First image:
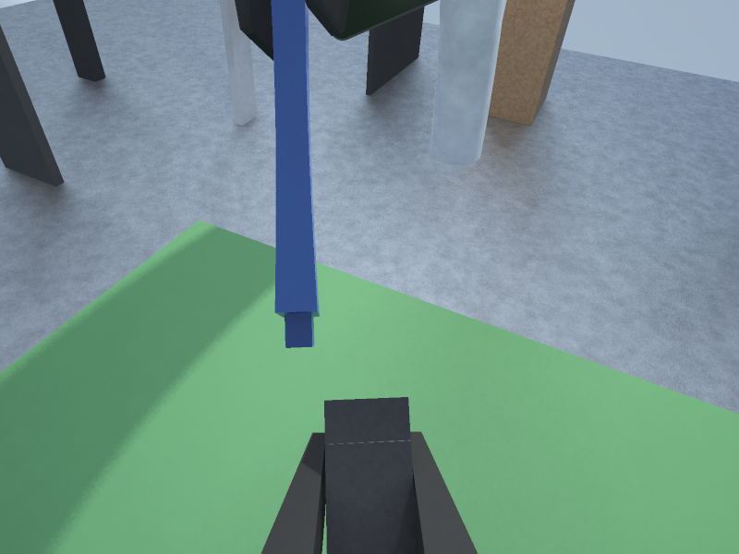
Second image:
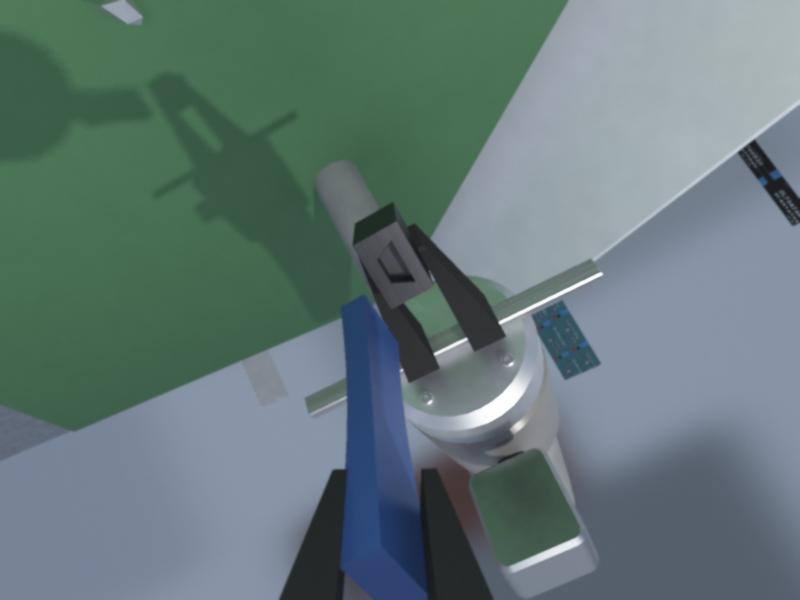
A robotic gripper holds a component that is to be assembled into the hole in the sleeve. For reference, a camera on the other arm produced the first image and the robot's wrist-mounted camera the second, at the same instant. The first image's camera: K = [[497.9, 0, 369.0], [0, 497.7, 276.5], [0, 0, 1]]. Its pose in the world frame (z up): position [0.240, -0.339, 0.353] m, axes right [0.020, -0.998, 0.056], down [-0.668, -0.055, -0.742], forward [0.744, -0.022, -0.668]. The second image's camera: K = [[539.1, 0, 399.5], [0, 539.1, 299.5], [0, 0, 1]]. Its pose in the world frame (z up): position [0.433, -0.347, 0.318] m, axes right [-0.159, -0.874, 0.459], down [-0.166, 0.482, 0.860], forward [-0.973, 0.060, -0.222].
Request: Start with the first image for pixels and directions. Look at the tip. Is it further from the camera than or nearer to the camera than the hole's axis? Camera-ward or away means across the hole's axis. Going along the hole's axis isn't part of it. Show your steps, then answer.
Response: The first image: tip at [300, 347], hole at [363, 398]
The second image: tip at [369, 314], hole at [393, 266]
Let g be the gap along the axis, d the offset away from the first image's camera, and s the offset to the right in the first image
s ≈ -11.0 mm
In the first image it looks 9.1 mm out along the axis: 1.0 g = 9.1
In the second image it looks 11.7 mm out along the axis: 0.33 g - 0.86 d - 0.38 s = 11.7
Solving: g = 9.1 mm, d = -5.3 mm
Answer: Nearer
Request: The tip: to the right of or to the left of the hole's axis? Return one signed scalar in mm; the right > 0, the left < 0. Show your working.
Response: Tip at [300, 347], hole at [363, 398]
Gap along the axis ≈ 9.1 mm
Pushed straight in, it lands at [300, 401]
Its miss has a component of 62.8 px to the left
Scale that way ≈ 5.74 px/mm
Offset = 62.8 / 5.74 = 10.9 mm
Answer: -10.9
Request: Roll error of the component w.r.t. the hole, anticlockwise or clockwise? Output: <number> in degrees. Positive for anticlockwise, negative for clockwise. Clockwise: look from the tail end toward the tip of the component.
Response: 1
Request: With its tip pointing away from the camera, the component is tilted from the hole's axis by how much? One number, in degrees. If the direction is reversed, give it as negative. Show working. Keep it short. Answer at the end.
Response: Tip at [300, 347]
50 mm back along its center line: [292, 76]
If it were straight, that would be at [298, 93]
The difference has a component of 18.1 px nearer to the camera
At about 3.23 px/mm, that's 18.1 / 3.23 = 5.6 mm
Its tail end leans asin(5.6 / 50) = 6° that way, so its tip points further from the camera
Answer: 6
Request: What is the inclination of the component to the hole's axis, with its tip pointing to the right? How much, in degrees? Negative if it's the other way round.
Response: 1
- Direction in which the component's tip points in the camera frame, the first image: [0.05, 0.99, -0.13]
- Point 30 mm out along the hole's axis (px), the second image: [399, 311]
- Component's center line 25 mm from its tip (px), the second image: [373, 371]
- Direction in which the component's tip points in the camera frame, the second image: [-0.09, -0.48, 0.87]
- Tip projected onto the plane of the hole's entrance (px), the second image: [369, 301]
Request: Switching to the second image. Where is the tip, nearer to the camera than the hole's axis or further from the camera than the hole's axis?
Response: Further
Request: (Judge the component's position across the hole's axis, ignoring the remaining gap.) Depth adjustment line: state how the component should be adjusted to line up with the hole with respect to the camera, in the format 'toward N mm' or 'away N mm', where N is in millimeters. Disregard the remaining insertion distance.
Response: toward 9.8 mm
